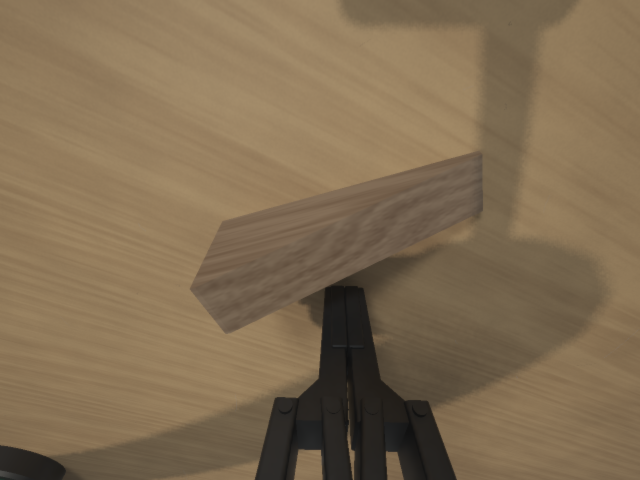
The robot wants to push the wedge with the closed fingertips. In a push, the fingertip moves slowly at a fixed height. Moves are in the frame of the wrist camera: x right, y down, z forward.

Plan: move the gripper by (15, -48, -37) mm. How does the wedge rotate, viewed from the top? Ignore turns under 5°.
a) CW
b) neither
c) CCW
c

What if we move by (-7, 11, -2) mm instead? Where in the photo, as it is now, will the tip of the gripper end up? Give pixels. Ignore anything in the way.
(327, 329)

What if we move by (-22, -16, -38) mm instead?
(290, 282)

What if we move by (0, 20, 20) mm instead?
(339, 333)
